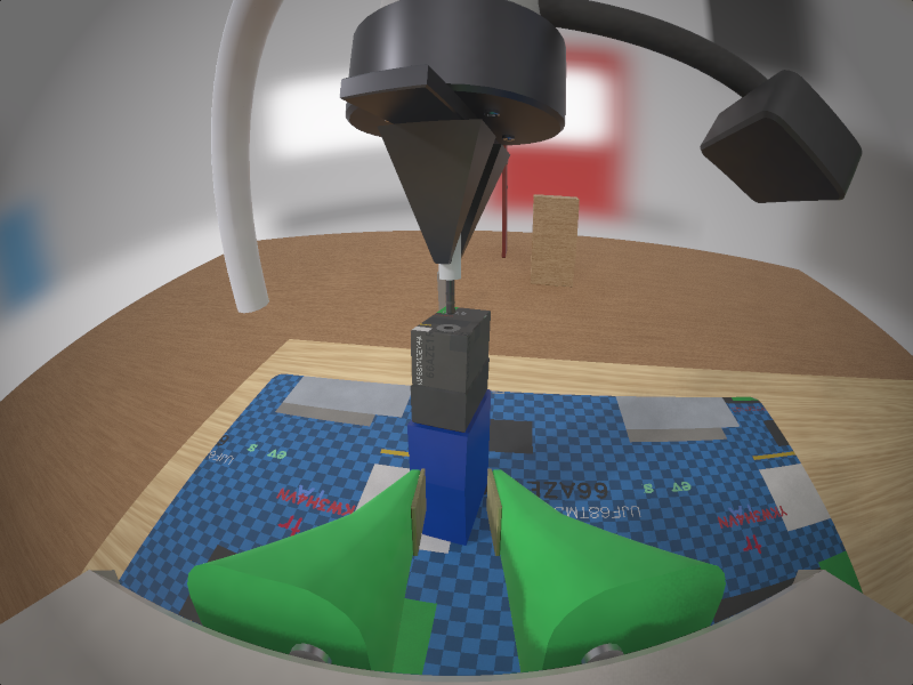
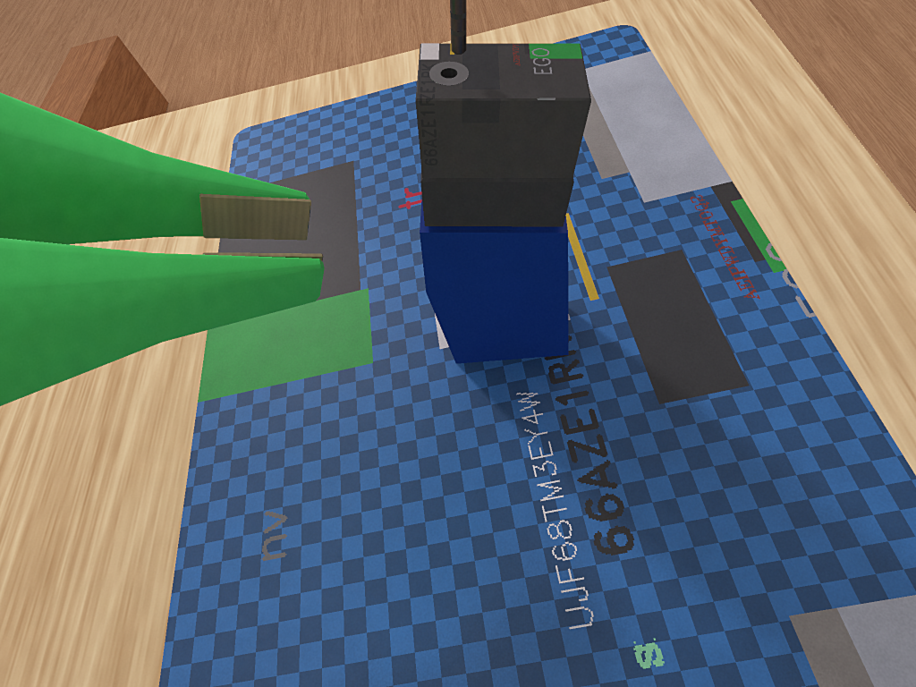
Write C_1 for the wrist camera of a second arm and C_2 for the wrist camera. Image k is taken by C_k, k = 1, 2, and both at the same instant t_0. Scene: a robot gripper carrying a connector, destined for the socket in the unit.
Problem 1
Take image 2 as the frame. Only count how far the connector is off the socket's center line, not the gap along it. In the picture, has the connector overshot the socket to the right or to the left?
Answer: It has overshot to the right.
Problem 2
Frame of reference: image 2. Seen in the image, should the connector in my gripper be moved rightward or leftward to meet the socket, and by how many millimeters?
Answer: Leftward, 2.4 mm
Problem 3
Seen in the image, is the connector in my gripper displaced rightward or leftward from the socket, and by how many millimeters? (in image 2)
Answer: Rightward, 2.4 mm
